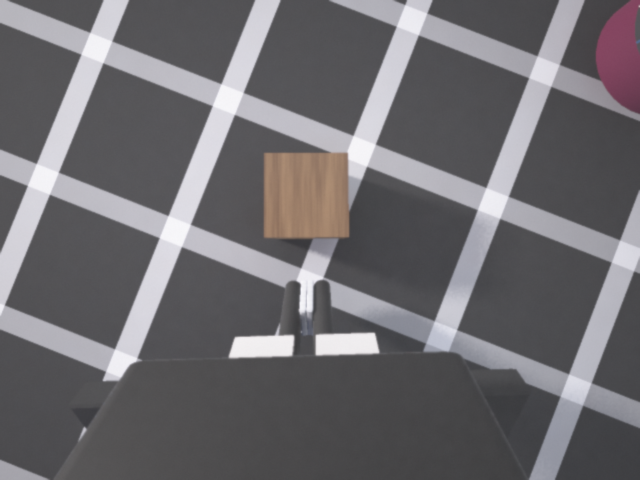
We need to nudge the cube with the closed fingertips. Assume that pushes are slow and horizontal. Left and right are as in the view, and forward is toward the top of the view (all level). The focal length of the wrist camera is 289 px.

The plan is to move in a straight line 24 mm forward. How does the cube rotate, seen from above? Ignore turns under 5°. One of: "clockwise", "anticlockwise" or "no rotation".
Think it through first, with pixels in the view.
The push goes from (308, 291) to (308, 225).
In the view, it goes mostly up.
The center of mass is at (308, 201).
The push's line passes through the center of mass.
Pushing up, through the center of mass, slides it with almost no turn.
Answer: no rotation
